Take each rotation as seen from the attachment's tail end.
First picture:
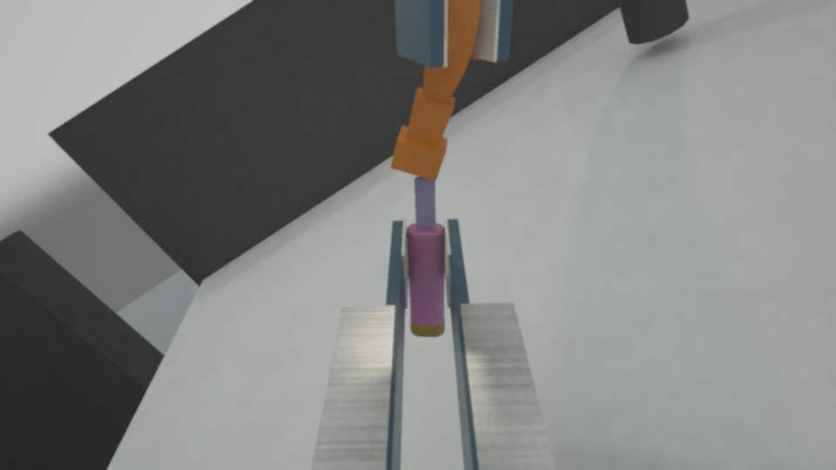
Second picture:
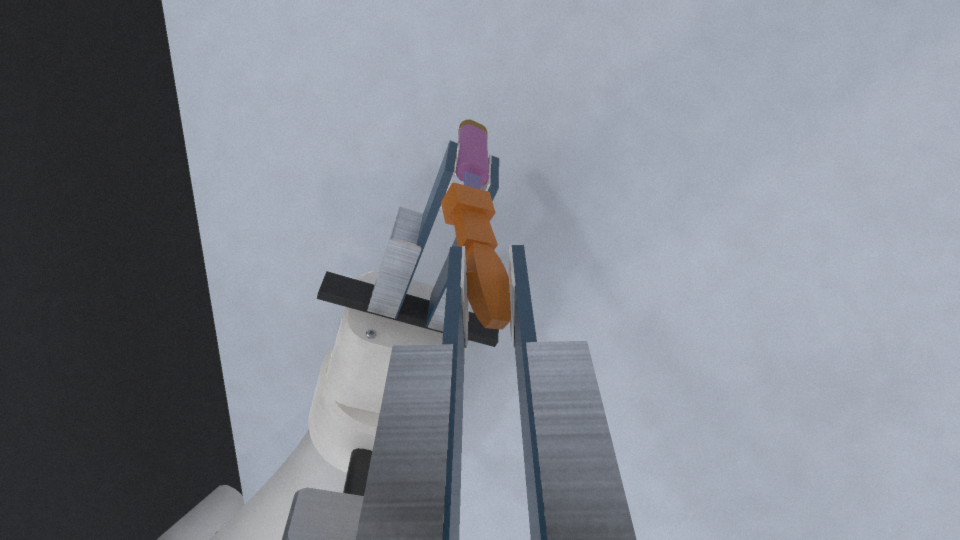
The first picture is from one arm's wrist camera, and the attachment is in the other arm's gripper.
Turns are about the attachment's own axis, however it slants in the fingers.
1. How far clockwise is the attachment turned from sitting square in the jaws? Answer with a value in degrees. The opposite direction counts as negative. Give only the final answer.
30
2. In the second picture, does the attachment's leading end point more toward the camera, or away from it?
Away
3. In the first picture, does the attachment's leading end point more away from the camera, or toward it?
Away
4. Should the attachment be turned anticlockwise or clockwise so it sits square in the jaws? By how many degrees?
30° anticlockwise
